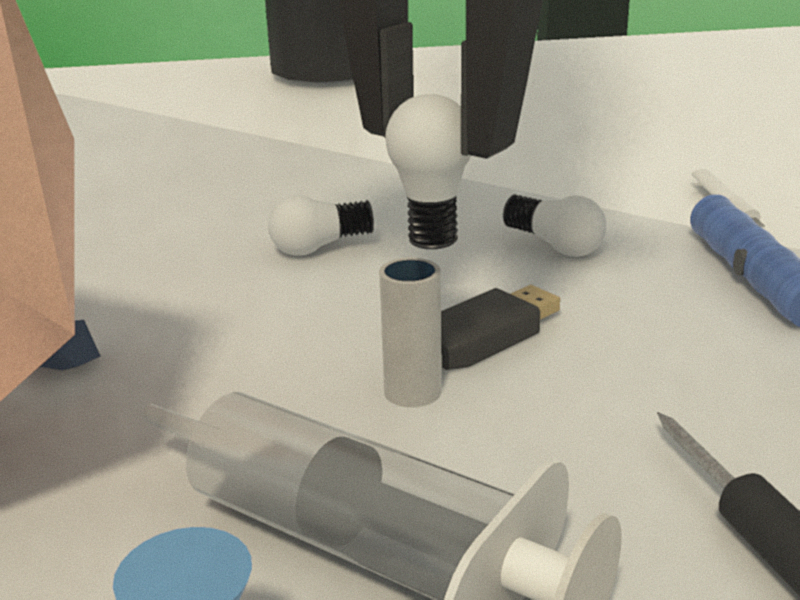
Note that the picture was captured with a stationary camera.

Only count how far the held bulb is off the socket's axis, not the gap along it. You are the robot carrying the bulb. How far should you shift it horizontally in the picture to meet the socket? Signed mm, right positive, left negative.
-5.8 mm
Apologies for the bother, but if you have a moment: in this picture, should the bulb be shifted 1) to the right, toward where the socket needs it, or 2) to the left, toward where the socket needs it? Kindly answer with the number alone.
2
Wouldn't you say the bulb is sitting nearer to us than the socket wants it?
Yes
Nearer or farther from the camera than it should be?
nearer
